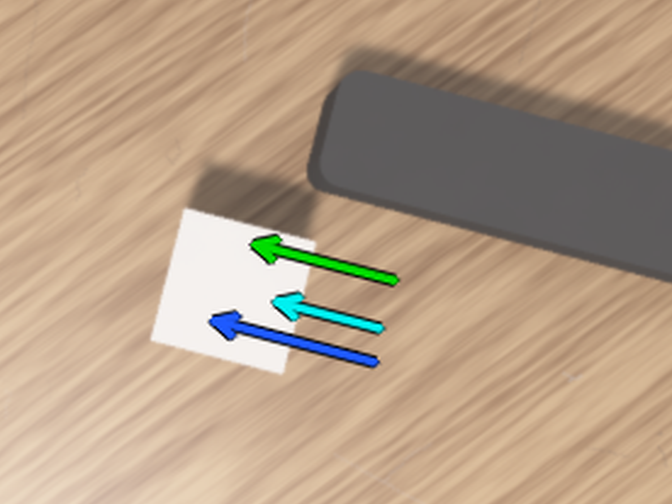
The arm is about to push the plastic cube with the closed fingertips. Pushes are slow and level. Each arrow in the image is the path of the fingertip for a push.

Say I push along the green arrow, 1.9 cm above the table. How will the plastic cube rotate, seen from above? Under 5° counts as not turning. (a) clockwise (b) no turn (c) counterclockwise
c
